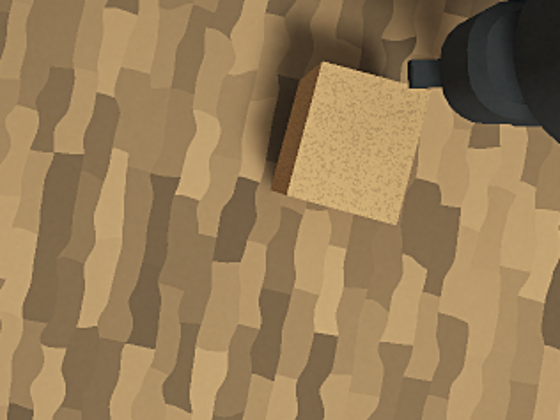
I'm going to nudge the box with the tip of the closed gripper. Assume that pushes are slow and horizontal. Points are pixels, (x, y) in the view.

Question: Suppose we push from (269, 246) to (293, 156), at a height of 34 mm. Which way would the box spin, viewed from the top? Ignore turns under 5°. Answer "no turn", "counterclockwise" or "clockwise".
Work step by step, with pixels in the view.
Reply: In the view, it goes mostly up.
The center of mass is at (342, 145).
The push's line passes left of the center of mass.
Pushing up, left of the center of mass, turns it clockwise.
Answer: clockwise
